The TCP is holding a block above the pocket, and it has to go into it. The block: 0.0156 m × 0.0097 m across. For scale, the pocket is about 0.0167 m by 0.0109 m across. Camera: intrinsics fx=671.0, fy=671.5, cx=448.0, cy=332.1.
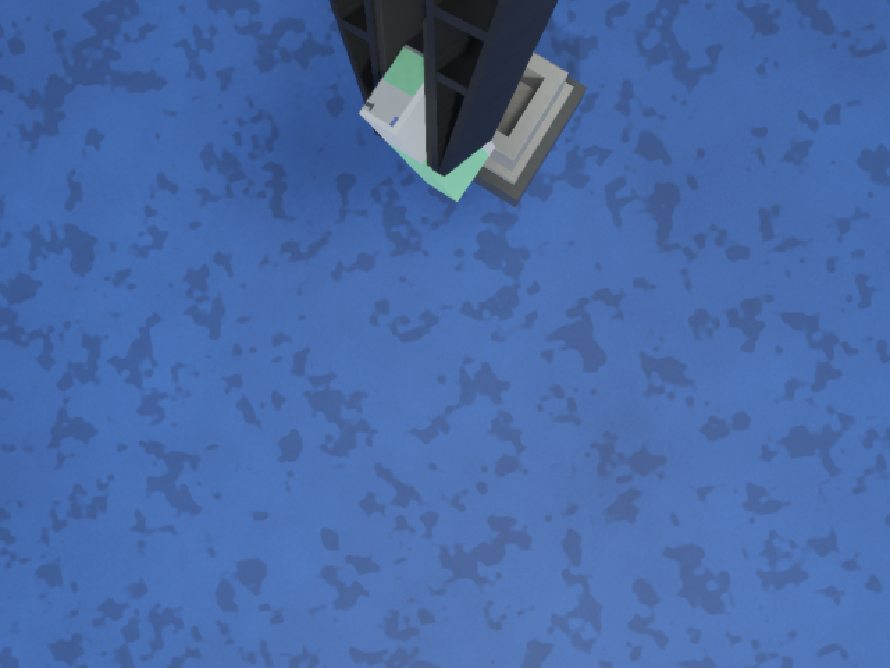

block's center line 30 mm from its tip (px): (414, 106)
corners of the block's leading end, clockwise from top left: (465, 134), (491, 149), (457, 198), (432, 182)
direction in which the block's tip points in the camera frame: [0.33, 0.16, 0.93]
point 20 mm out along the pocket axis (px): (510, 64)
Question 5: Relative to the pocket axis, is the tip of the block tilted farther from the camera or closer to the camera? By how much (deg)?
closer, 11°
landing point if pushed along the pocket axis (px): (462, 169)
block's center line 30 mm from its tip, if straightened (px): (455, 130)
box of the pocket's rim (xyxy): [470, 54, 545, 137]
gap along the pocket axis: 0.3 cm
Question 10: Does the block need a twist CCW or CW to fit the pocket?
It needs a 3° twist CCW.
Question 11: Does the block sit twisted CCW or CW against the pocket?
It sits twisted 3° CW.
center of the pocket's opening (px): (507, 96)
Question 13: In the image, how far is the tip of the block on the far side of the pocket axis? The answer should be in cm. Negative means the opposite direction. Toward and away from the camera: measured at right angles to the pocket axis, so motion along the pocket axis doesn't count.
-1.7
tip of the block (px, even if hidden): (461, 166)
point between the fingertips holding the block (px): (433, 136)
